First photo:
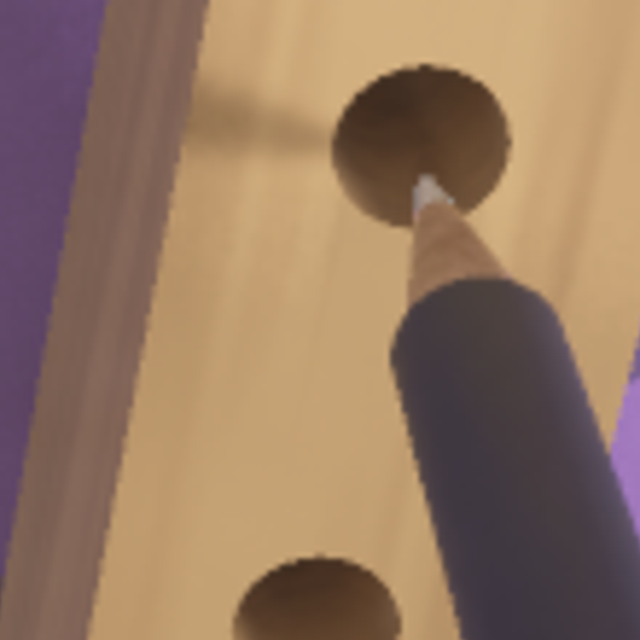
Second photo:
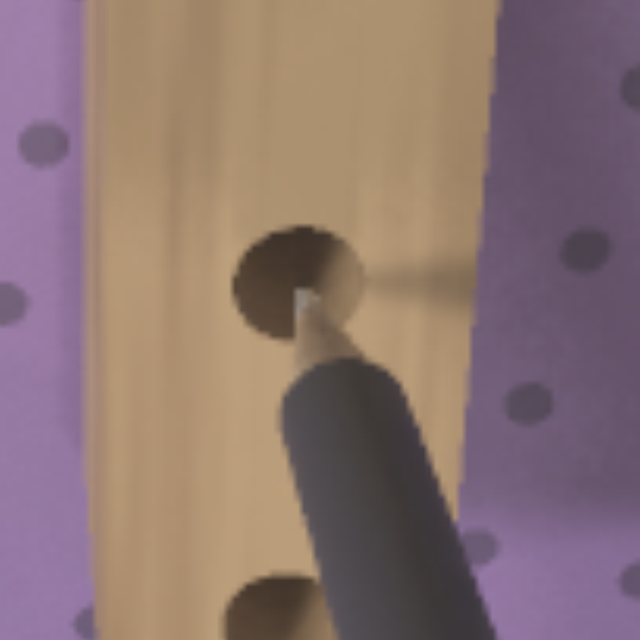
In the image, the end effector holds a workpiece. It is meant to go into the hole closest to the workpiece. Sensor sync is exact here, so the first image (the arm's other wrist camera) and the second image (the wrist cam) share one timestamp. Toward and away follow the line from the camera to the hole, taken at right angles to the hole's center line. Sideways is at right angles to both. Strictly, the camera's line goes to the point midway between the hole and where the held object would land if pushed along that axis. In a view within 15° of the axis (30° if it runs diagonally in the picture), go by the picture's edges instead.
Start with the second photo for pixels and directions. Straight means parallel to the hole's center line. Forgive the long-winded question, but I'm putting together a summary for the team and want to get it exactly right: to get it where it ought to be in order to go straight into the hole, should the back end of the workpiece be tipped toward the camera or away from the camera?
Away
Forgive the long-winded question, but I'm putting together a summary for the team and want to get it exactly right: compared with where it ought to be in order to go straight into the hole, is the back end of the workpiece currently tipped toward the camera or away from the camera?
Toward
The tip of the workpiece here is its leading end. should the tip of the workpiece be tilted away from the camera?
no
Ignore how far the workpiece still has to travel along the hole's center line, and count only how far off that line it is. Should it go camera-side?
No.
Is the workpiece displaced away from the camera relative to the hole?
No
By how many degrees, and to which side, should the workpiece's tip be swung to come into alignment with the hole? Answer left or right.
2 degrees, right
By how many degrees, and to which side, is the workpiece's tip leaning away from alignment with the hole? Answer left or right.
2 degrees, left
